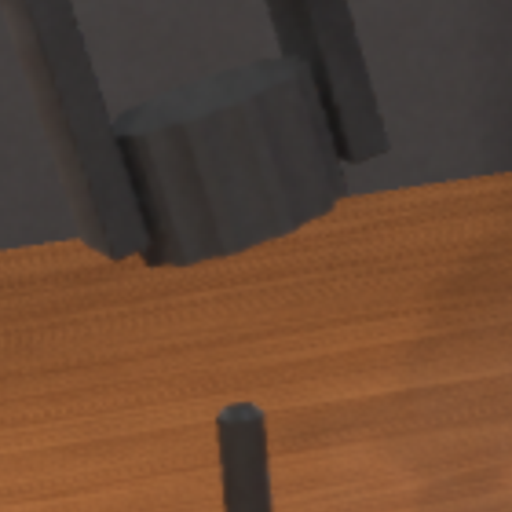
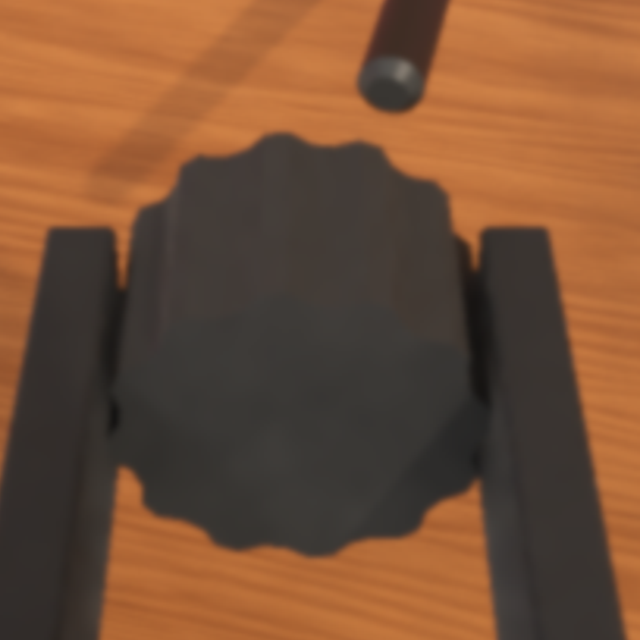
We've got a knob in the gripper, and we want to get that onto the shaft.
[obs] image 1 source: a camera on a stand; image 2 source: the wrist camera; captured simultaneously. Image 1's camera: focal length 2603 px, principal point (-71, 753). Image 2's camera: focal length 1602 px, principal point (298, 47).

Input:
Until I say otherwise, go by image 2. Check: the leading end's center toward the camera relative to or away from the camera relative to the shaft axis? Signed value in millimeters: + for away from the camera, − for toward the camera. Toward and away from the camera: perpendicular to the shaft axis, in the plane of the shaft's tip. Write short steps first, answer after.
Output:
Image 2: leading end at (298, 267), shaft at (388, 94)
Image 1: leading end at (244, 225), shaft at (239, 406)
Let g be the gap along the axis, d the offset away from image 2's camera, and s the offset to the right in image 2
s ≈ -2.7 mm
In image 2 it looks 15.5 mm out along the axis: 0.61 g + 0.8 d + 0.01 s = 15.5
In image 1 it looks 23.1 mm out along the axis: 0.97 g + 0.23 d - 0.01 s = 23.1
Solving: g = 23.4 mm, d = 1.6 mm
So: +1.6

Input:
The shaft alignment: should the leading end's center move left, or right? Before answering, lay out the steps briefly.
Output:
Leading end at (298, 267), shaft at (388, 94)
Gap along the axis ≈ 23.2 mm
Pushed straight on, it lands at (355, 100)
Its miss has a component of 29.4 px left
Scale that way ≈ 10.9 px/mm
Offset = 29.4 / 10.9 = 2.7 mm
So: Right

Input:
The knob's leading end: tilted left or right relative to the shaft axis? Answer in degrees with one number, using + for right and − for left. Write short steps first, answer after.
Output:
Leading end at (298, 267)
10 mm back along its center line: (298, 358)
If it were straight, that would be at (269, 355)
The difference has a component of 29.2 px right
At about 13.24 px/mm, that's 29.2 / 13.24 = 2.2 mm
Its rear end leans asin(2.2 / 10) = 13° that way, so its leading end points left
So: -13
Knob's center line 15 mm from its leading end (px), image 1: (208, 114)
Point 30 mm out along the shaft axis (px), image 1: (219, 177)
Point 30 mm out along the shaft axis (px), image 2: (317, 321)
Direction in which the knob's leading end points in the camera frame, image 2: [0.00, -0.58, 0.82]
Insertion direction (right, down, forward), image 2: [0.22, -0.56, 0.80]
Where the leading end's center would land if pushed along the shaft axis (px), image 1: (258, 400)

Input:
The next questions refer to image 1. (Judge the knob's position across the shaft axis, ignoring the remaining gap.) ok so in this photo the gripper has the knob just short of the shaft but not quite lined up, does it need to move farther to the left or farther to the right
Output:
farther to the left

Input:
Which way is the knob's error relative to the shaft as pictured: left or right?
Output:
Right
